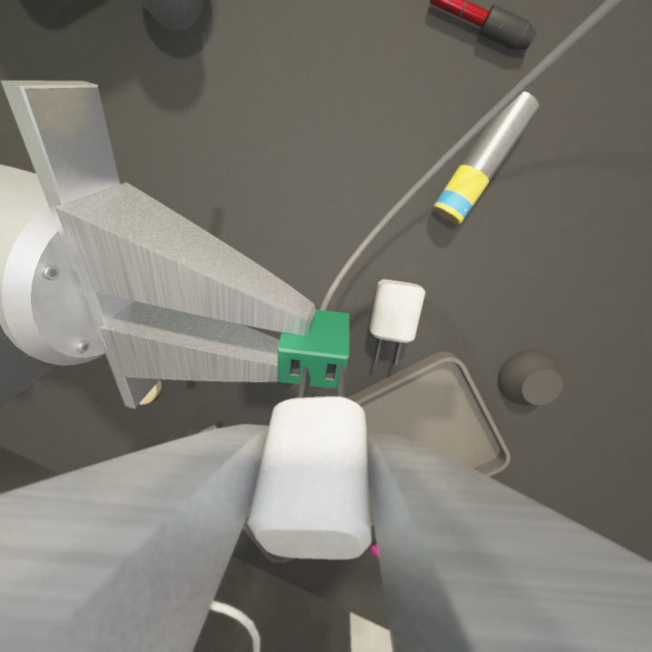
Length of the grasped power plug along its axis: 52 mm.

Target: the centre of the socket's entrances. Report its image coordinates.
(312, 369)
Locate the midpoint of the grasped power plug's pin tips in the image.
(324, 371)
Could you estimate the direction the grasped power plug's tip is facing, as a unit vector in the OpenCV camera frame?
[0.07, -0.63, 0.77]
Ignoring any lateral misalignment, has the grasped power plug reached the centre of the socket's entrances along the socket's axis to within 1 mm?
yes
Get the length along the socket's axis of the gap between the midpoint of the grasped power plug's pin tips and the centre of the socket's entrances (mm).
0.2
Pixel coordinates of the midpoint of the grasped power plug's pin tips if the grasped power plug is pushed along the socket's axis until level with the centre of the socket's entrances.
(324, 370)
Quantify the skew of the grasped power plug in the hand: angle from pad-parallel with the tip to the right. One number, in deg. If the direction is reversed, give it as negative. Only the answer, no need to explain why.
0
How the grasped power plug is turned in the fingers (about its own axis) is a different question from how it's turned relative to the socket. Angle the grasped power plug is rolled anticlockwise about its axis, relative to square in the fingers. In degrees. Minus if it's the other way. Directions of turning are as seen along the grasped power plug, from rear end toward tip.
10
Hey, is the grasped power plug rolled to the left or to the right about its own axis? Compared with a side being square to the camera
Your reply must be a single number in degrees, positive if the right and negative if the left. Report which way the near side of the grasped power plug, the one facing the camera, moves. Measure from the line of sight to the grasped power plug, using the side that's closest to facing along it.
-12
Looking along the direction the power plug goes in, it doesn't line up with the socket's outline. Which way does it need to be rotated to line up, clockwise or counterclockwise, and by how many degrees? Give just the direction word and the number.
clockwise 15
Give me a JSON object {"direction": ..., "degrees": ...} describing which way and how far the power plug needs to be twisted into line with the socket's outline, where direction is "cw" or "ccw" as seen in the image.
{"direction": "cw", "degrees": 15}
